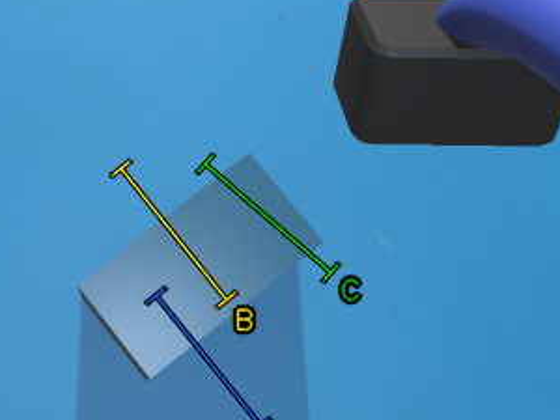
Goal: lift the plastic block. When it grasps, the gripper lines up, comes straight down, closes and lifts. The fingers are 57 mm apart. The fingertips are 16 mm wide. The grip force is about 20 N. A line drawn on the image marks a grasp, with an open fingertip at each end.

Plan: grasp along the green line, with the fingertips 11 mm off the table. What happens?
It's held firmly, and lifts cleanly.
